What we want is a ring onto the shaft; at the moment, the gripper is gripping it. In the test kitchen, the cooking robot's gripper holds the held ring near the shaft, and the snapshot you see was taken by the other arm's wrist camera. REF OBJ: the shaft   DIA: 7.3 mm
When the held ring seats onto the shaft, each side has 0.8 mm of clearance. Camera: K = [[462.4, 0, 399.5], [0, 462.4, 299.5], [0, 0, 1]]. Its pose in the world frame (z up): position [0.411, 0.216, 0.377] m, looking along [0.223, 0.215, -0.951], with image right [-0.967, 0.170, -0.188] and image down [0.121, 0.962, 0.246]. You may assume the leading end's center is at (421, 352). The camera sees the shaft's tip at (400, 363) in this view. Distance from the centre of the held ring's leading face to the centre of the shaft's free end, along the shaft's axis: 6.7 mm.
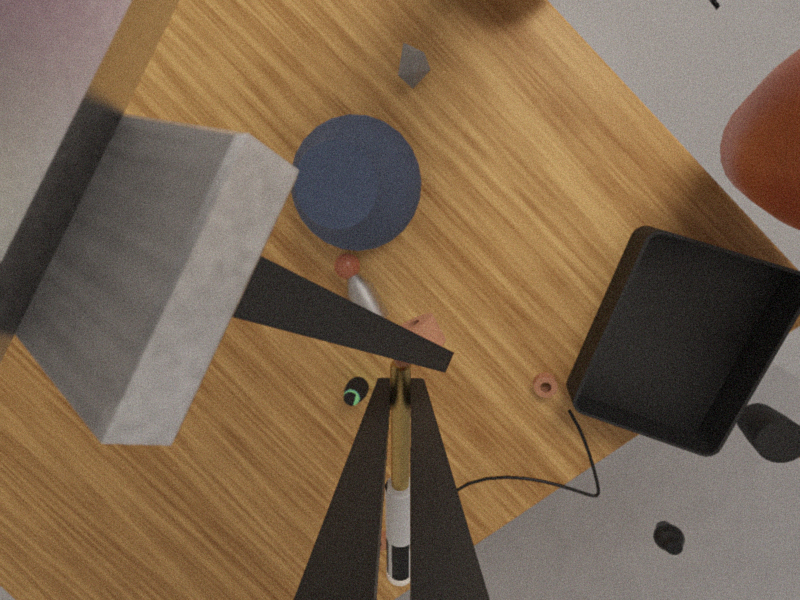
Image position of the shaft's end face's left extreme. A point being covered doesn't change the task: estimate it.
(392, 363)

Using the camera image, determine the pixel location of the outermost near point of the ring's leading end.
(417, 362)

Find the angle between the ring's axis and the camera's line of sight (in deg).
76°

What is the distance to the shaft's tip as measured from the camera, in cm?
16.2 cm

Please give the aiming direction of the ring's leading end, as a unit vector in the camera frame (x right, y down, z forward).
[0.47, 0.87, 0.13]

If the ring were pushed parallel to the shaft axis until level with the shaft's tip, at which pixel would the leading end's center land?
(420, 368)

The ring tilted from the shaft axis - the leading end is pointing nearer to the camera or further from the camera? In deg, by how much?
Nearer, 18°

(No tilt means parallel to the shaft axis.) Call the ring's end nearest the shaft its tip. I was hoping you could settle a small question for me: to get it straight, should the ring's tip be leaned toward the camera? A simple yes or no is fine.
No

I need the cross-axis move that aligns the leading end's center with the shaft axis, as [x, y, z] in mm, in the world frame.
[7.2, -2.0, -1.8]

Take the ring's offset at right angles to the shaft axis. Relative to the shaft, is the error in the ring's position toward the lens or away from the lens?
Toward the lens

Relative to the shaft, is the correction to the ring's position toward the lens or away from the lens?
Away from the lens

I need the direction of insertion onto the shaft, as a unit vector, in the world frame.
[0.21, 0.95, -0.21]

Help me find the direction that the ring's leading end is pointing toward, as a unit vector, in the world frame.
[-0.32, 0.95, 0.01]

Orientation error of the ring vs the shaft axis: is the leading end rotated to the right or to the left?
Right

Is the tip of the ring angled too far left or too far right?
Too far right

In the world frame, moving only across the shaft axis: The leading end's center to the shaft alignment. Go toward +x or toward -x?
+x

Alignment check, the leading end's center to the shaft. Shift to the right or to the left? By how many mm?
Left, 7.0 mm
